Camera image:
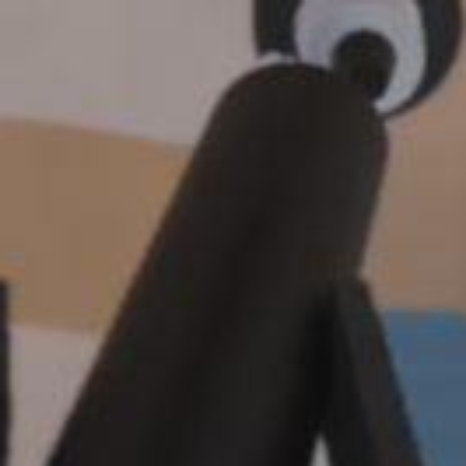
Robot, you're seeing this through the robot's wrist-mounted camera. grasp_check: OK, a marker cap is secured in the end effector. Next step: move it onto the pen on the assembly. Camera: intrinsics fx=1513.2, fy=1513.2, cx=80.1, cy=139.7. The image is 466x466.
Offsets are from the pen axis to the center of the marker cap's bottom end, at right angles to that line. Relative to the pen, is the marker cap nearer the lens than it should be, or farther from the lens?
Farther
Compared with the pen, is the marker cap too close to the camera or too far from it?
Too far
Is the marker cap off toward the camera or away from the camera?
away from the camera
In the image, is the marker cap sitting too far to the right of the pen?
No
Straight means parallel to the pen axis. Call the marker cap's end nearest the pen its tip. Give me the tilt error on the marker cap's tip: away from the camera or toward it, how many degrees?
Toward the camera, 6.3°
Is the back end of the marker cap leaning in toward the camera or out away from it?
away
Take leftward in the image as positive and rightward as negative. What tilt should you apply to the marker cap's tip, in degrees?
11.3°
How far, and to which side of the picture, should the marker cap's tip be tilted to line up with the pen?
11.3° to the left
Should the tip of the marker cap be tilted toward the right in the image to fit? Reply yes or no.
no
